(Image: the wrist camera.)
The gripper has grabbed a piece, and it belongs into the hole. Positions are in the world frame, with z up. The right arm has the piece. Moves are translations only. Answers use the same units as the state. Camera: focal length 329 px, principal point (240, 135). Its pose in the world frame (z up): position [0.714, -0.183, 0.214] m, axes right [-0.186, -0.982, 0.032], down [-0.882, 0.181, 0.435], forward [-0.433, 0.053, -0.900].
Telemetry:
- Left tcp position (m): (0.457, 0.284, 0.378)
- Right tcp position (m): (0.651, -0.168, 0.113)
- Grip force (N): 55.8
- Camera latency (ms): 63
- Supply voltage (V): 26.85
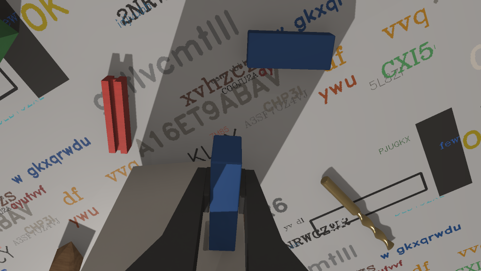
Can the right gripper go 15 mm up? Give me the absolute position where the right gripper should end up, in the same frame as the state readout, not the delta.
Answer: (0.651, -0.168, 0.128)
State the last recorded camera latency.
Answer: 63 ms
